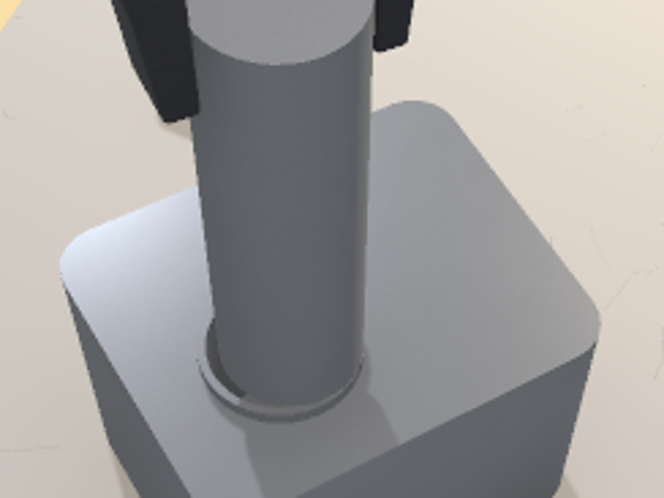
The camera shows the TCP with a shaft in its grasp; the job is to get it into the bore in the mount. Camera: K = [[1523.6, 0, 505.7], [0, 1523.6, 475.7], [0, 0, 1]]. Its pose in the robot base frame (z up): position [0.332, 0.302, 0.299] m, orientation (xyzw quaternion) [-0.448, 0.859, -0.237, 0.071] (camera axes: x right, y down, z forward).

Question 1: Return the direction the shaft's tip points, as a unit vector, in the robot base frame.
[0.02, 0.00, -1.00]
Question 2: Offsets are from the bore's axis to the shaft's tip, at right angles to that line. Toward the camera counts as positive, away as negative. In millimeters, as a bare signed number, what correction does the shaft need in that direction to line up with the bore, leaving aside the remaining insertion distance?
-4.8
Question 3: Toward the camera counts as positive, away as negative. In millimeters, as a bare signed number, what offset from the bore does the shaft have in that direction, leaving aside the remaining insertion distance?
4.8
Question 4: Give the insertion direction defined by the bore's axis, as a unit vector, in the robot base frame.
[0.00, 0.00, -1.00]
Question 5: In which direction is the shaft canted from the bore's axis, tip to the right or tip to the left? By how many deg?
1° left
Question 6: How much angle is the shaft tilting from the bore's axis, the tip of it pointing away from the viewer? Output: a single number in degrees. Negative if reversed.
1
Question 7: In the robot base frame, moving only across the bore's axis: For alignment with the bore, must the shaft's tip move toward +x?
yes
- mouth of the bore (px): [280, 343]
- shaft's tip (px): [291, 344]
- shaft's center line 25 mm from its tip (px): [287, 261]
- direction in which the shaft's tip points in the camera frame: [-0.10, 0.46, 0.88]
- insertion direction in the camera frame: [-0.09, 0.47, 0.88]
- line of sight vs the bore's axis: 33°
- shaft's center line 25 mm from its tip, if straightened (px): [286, 259]
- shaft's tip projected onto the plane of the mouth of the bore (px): [292, 365]
